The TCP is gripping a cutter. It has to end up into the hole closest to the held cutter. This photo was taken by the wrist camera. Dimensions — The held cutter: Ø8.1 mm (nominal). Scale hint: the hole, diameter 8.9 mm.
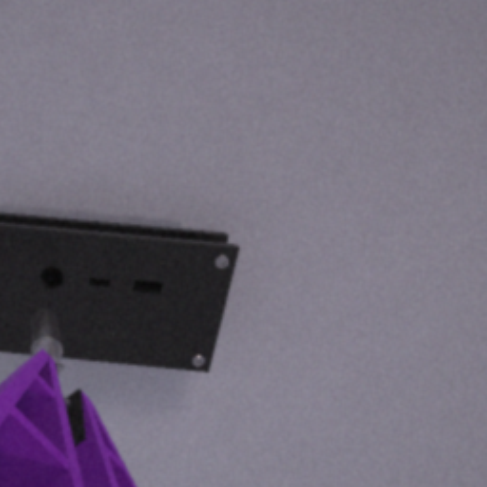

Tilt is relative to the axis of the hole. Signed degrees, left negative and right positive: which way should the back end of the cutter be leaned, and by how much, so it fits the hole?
-4°
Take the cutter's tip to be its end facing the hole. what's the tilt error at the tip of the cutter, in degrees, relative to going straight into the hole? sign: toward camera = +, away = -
-8°
